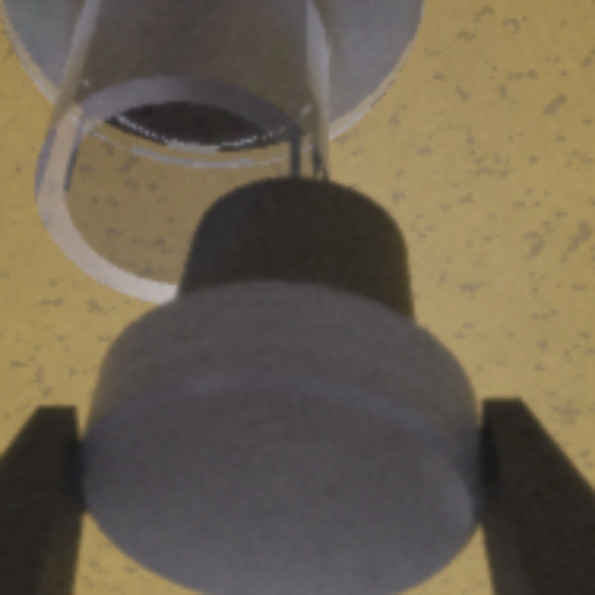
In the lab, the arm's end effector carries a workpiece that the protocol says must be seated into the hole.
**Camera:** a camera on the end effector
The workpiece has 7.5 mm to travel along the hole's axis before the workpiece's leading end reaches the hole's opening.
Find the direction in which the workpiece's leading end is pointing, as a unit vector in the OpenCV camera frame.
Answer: [0.09, -0.64, 0.76]

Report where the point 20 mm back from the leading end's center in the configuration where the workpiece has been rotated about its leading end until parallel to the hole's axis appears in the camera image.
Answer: (299, 395)

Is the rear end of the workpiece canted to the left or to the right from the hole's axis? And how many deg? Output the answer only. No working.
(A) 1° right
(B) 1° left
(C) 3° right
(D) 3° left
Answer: D

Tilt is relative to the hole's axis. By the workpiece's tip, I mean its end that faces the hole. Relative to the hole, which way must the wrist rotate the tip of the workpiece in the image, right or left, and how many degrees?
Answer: Left, 3 degrees

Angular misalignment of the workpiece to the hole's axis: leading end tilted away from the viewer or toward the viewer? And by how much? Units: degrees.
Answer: Toward, 4°

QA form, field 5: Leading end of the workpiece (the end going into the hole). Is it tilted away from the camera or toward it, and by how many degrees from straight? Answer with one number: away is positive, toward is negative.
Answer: -4°

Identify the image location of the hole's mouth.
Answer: (182, 199)

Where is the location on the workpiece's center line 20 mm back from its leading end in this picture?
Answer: (285, 405)

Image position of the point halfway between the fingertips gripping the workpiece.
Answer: (279, 439)

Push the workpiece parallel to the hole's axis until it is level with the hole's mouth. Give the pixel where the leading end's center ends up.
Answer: (300, 211)

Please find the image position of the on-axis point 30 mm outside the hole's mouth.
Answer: (156, 402)

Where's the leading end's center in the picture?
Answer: (299, 255)

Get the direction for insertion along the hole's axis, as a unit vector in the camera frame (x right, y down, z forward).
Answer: [0.02, -0.59, 0.81]

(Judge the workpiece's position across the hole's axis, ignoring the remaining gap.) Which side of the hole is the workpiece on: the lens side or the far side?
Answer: the far side

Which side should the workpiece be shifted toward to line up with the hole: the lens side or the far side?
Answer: the lens side
